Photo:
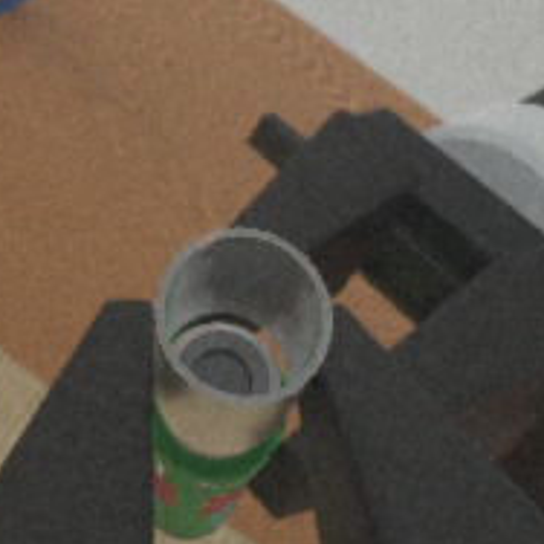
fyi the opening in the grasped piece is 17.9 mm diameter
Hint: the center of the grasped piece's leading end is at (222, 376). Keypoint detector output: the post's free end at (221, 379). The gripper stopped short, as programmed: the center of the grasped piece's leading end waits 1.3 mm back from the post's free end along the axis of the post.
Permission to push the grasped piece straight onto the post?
Yes. It's lined up and straight, so slide it straight on.
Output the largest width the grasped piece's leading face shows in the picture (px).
149 px
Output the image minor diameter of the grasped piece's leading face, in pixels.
140 px
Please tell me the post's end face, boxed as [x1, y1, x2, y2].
[173, 330, 269, 430]
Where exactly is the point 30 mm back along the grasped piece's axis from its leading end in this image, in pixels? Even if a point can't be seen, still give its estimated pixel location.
(240, 321)
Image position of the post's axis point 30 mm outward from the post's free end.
(239, 324)
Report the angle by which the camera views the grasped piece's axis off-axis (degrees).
12 deg
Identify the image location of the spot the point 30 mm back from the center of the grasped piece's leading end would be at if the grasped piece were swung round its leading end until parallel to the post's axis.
(240, 320)
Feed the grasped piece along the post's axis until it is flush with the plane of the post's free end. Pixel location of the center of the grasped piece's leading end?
(222, 378)
